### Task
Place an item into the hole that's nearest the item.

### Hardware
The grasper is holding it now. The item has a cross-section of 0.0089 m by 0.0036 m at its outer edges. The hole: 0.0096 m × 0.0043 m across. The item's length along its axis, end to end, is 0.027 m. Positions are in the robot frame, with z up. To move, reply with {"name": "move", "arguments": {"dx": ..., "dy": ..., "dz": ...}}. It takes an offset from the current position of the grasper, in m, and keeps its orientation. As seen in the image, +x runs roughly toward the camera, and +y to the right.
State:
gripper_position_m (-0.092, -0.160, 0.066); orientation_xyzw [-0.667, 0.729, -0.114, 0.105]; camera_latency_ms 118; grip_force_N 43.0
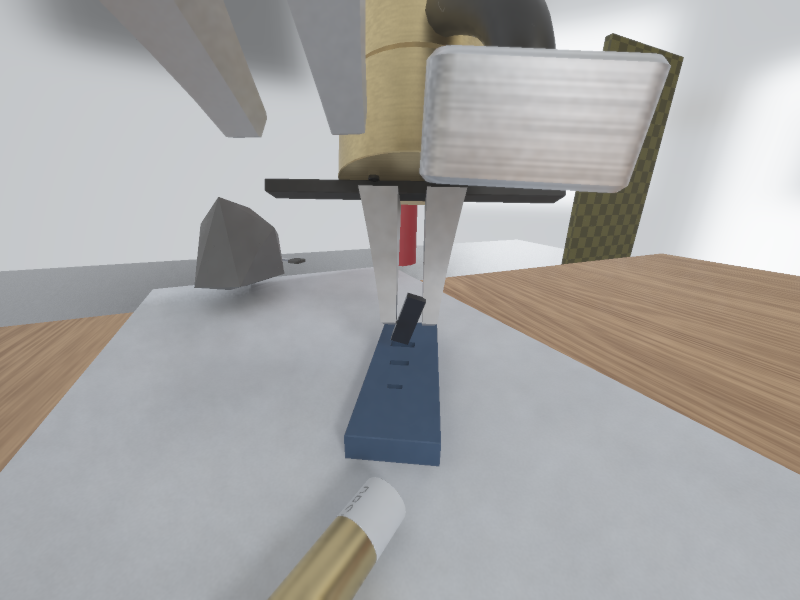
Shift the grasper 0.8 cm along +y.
{"name": "move", "arguments": {"dx": 0.000, "dy": 0.008, "dz": 0.000}}
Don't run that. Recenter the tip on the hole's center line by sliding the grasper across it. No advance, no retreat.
{"name": "move", "arguments": {"dx": 0.002, "dy": 0.000, "dz": 0.000}}
